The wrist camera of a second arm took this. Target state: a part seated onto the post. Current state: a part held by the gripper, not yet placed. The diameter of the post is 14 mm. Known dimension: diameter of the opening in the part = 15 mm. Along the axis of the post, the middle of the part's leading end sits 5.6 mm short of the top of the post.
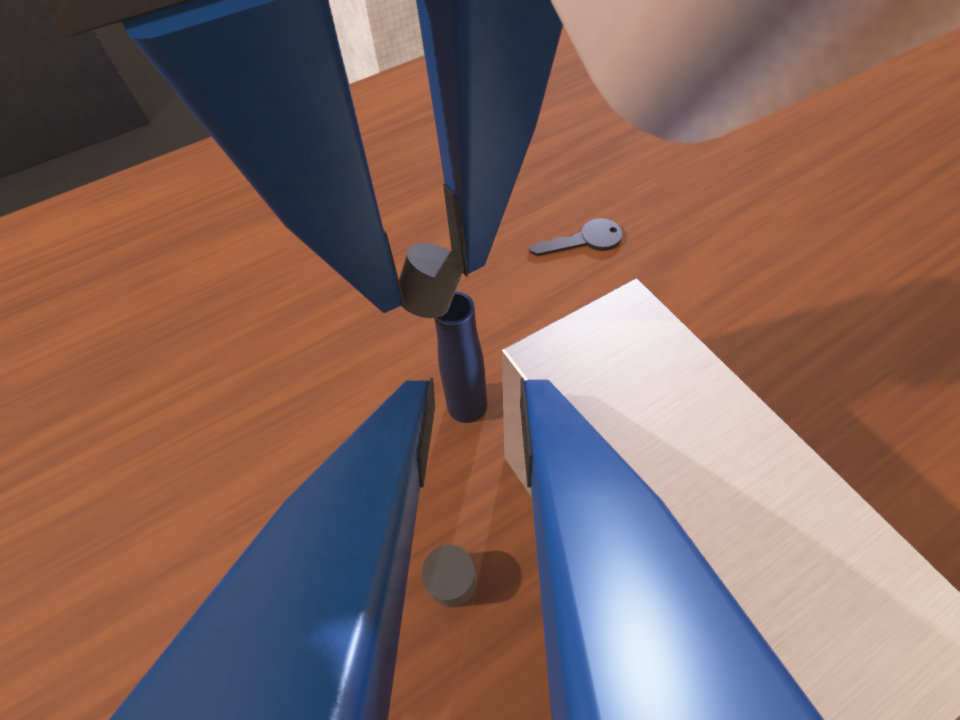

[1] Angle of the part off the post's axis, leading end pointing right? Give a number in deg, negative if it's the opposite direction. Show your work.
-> Leading end at [422, 300]
10 mm back along its center line: [430, 275]
If it were straight, that would be at [417, 279]
The difference has a component of 13.4 px right
At about 3.26 px/mm, that's 13.4 / 3.26 = 4.1 mm
Its top leans asin(4.1 / 10) = 24° that way, so its leading end points left
Answer: -24
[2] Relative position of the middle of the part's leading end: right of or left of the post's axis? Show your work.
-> Leading end at [422, 300], post at [453, 307]
Gap along the axis ≈ 5.6 mm
Pushed straight on, it lands at [424, 310]
Its miss has a component of 29.2 px left
Scale that way ≈ 3.04 px/mm
Offset = 29.2 / 3.04 = 9.6 mm
Answer: left
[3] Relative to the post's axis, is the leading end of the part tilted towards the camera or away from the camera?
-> towards
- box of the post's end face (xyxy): [432, 290, 474, 324]
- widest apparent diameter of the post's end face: 42 px
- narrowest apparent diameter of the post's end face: 33 px
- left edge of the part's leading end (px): [394, 295]
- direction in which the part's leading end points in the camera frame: [-0.33, 0.69, 0.64]
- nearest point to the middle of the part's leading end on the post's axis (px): [451, 296]
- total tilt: 26°
